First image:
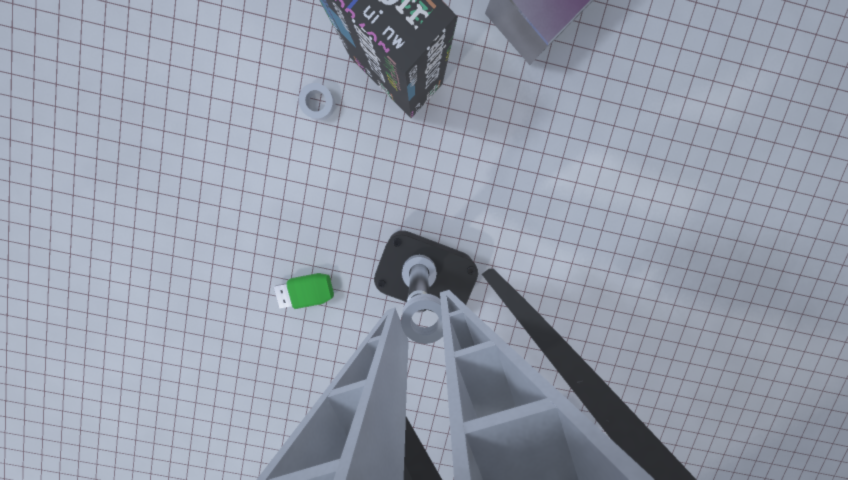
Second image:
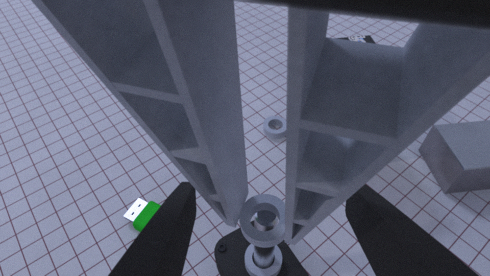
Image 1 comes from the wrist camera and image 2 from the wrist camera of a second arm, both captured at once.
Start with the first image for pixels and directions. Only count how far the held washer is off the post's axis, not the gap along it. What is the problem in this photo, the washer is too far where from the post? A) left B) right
B

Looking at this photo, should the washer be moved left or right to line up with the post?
It should be moved left.

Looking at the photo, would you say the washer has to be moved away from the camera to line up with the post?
No

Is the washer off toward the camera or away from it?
away

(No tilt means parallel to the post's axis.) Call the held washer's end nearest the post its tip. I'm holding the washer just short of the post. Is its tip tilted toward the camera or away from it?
Toward the camera.

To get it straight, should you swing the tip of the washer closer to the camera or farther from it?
farther

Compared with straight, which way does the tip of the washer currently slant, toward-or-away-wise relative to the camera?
Toward the camera
